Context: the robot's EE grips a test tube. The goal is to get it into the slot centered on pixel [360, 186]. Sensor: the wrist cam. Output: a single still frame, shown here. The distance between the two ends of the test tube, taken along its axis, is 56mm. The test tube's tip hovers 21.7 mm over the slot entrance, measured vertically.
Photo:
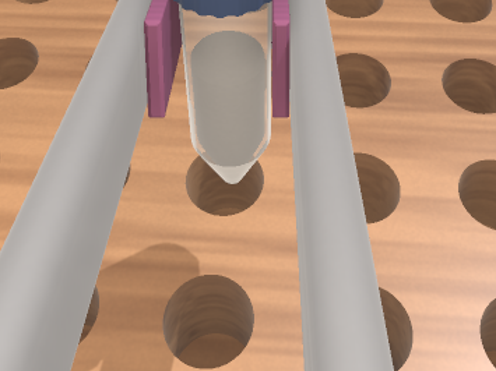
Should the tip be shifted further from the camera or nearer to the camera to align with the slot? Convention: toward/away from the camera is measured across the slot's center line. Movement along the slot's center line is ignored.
further
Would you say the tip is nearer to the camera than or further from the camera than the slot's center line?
nearer
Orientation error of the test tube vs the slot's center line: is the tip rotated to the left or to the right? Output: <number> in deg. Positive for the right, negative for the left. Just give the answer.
0
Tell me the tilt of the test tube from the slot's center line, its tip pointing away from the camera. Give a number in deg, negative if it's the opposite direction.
-1
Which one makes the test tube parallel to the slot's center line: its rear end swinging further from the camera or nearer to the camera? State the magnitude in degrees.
nearer, 1 deg
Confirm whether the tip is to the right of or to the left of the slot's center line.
left
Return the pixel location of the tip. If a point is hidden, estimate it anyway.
(232, 175)
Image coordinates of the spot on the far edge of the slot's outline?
(359, 152)
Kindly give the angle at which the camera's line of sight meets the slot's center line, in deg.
33 deg
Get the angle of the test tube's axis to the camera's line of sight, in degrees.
35 deg
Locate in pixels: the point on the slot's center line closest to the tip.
(368, 123)
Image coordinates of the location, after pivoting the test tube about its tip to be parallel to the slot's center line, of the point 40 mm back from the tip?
(225, 22)
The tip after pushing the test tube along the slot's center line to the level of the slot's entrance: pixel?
(235, 238)
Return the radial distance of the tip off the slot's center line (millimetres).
28.5 mm
